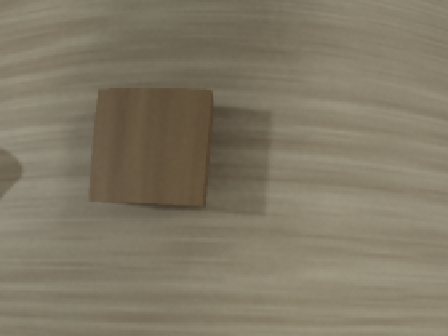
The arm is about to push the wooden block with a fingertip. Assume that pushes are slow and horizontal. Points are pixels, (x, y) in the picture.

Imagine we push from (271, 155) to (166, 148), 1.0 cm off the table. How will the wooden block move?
It slides along with almost no turn.
